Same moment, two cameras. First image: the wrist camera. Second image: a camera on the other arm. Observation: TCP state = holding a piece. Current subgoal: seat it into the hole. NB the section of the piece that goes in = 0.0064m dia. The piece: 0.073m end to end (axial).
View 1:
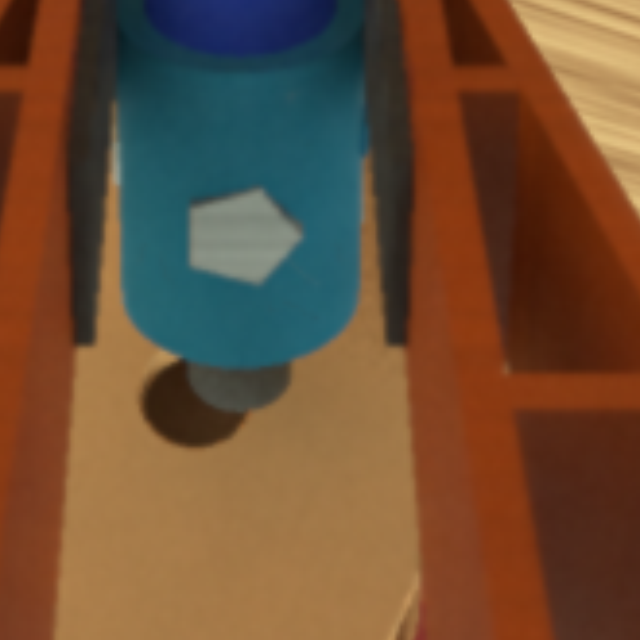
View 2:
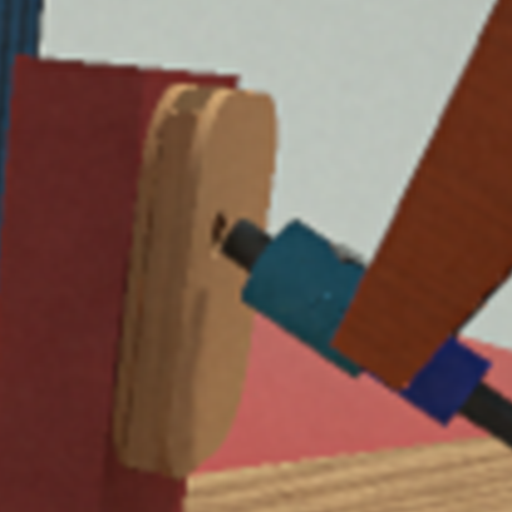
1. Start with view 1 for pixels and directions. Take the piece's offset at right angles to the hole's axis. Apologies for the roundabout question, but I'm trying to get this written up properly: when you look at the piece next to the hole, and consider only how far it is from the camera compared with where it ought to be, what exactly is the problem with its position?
It's too close to the camera
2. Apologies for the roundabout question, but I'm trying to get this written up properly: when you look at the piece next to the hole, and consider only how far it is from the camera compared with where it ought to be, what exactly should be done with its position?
Move it farther from the camera
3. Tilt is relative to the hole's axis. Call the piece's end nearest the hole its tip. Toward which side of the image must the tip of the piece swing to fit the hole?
Right
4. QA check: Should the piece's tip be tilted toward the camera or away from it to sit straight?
The tip should be tilted 24° away from the camera.
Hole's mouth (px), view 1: (197, 391)
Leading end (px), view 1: (240, 377)
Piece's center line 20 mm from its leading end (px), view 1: (240, 108)
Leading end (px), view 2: (232, 235)
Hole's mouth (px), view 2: (218, 234)
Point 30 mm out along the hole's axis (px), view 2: (416, 263)
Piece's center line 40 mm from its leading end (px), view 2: (459, 389)
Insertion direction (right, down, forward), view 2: [-0.91, -0.20, 0.37]
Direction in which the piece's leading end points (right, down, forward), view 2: [-0.76, -0.59, 0.27]
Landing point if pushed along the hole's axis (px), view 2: (213, 232)
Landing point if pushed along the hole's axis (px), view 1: (243, 398)
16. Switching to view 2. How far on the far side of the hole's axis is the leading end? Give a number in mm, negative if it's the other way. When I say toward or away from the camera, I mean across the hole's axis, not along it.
-3
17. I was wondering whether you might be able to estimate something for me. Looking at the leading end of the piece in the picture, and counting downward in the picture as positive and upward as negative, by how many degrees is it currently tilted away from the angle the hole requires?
-25°
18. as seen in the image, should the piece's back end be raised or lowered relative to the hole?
it should be raised.
